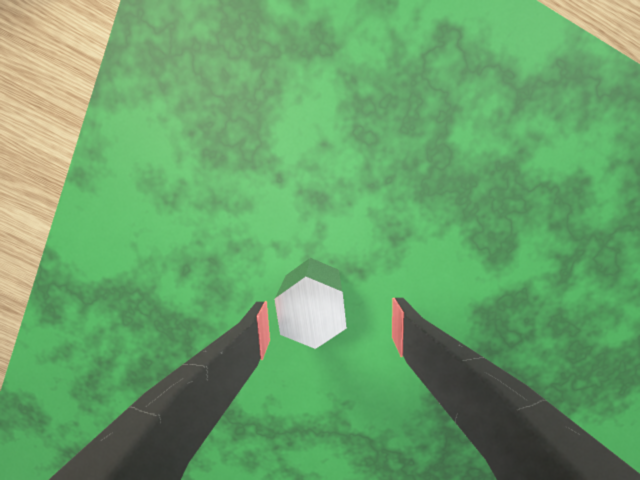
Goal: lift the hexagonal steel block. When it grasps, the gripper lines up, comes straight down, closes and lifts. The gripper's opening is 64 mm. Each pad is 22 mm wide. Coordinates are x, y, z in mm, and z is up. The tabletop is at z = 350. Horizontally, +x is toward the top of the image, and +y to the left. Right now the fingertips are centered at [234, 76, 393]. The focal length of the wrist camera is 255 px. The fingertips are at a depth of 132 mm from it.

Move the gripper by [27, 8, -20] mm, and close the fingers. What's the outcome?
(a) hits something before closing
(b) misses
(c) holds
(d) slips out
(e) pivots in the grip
d
